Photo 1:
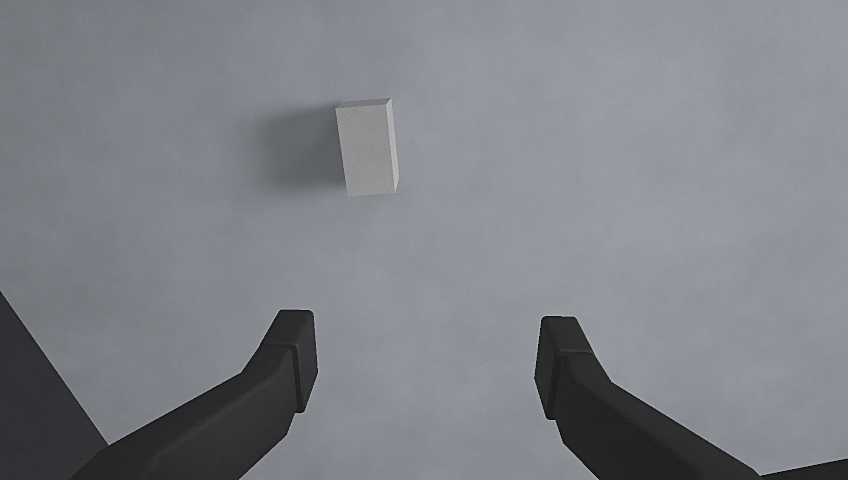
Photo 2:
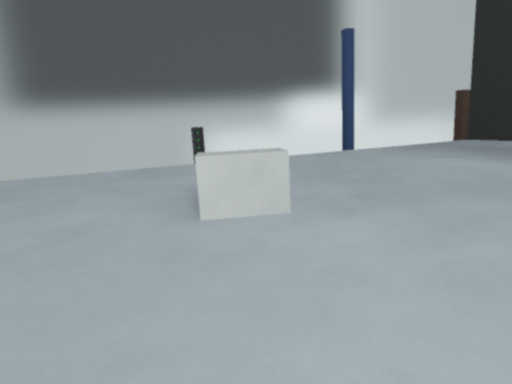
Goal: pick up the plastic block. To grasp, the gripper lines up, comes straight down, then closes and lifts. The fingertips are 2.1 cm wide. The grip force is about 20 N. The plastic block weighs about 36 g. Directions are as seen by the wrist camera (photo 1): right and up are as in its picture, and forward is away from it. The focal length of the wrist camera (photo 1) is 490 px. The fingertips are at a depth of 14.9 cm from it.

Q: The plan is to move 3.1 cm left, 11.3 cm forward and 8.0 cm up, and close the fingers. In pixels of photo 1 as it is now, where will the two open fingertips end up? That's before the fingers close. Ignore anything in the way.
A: (305, 148) and (430, 151)

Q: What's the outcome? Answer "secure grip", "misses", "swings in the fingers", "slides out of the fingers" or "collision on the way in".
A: secure grip
